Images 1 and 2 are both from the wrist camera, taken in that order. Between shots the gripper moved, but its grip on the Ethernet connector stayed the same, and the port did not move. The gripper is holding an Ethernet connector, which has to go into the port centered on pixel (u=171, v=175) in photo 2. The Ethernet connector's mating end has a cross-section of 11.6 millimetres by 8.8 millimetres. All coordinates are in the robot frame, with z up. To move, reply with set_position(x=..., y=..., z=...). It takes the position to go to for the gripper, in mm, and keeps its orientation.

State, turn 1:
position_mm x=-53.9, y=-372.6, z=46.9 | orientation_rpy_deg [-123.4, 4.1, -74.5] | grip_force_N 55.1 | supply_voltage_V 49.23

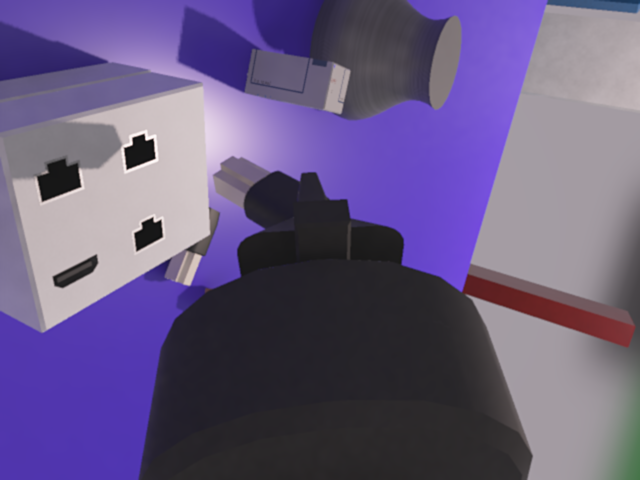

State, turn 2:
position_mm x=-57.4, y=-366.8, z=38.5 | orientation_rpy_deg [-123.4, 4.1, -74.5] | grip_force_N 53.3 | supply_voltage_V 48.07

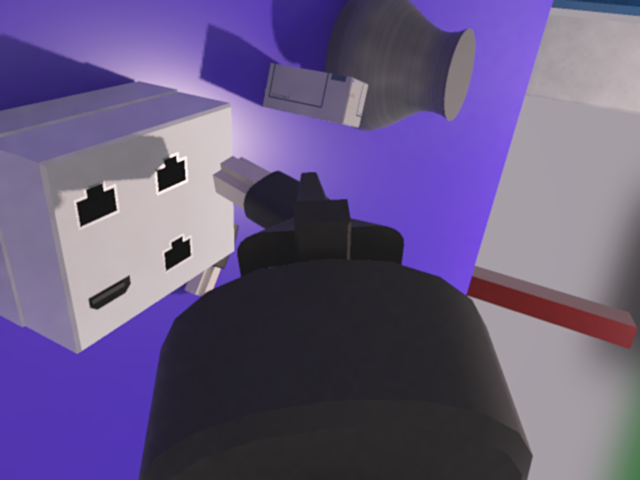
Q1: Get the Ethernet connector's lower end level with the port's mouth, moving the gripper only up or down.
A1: set_position(x=-57.4, y=-366.8, z=25.0)
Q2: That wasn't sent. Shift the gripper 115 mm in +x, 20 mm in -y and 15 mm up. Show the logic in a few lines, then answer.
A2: Now at x=-57.4, y=-366.8, z=38.5
Move by x=115.0, y=-20.0, z=15.0
x: -57.4 + 115.0 = 57.6
y: -366.8 - 20.0 = -386.8
z: 38.5 + 15.0 = 53.5
Answer: set_position(x=57.6, y=-386.8, z=53.5)
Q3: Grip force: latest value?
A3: 53.3 N
